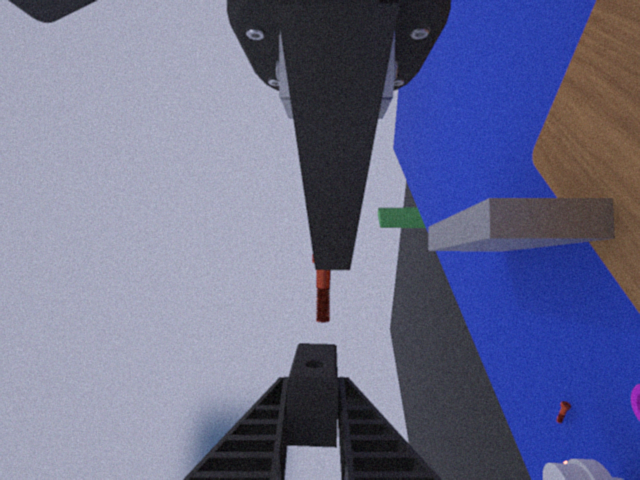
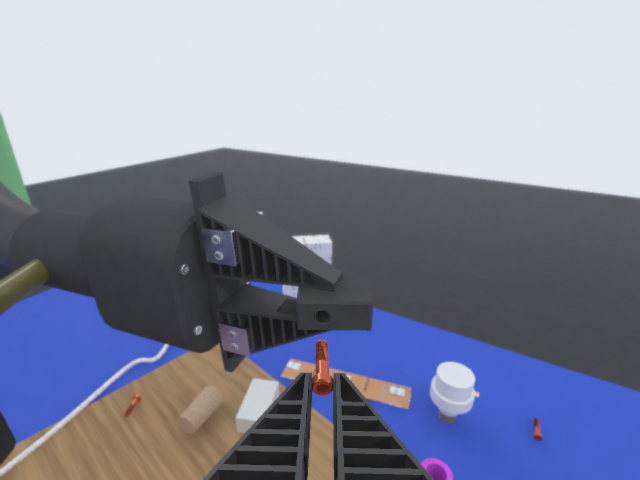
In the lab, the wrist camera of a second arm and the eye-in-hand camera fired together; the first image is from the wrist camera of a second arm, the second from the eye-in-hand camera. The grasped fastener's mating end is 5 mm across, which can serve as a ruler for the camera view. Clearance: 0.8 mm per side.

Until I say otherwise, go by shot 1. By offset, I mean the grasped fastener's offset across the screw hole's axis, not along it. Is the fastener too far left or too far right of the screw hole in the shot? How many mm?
Right, 2 mm
